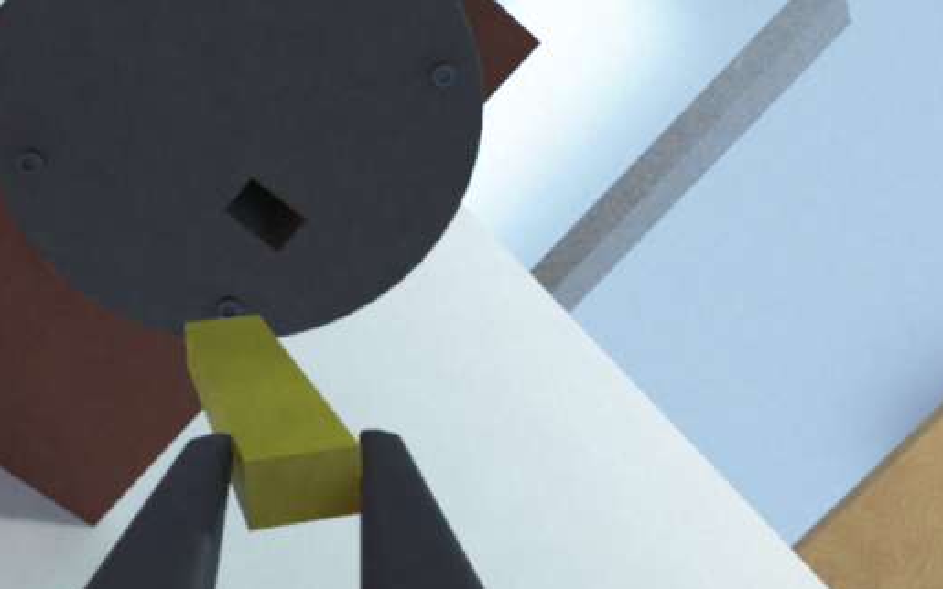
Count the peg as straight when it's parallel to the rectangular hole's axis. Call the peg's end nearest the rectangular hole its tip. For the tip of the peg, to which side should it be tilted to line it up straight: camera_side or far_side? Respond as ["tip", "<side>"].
["tip", "camera_side"]
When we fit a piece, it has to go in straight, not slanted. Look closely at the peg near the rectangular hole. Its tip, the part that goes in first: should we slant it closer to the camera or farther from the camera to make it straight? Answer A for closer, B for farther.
A
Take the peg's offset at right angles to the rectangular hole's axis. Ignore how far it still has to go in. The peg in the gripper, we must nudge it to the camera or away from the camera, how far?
To the camera, 6.4 mm.
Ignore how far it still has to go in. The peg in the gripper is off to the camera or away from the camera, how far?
Away from the camera, 6.4 mm.
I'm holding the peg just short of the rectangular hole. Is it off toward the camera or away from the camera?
It's off away from the camera.
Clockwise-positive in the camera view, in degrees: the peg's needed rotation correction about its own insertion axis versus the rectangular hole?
43°
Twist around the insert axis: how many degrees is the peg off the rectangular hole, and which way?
43°, counterclockwise
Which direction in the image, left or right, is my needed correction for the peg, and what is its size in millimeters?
Right, 6.1 mm
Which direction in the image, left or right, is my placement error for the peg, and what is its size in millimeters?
Left, 6.1 mm
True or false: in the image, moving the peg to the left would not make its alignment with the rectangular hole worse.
False
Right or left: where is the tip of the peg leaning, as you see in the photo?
left
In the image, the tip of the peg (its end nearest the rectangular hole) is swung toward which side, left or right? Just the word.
left
